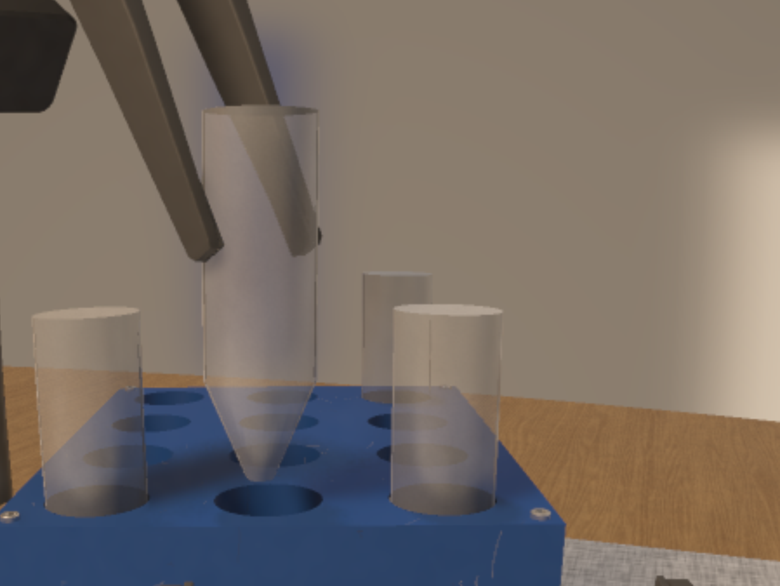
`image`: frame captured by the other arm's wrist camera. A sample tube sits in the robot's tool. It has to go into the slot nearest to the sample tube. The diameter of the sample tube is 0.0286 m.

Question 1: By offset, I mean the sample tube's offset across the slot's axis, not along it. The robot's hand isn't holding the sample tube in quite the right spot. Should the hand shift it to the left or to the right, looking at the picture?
It should shift it to the right.
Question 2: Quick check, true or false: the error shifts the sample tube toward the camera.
True
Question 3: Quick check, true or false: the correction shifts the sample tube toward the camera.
False
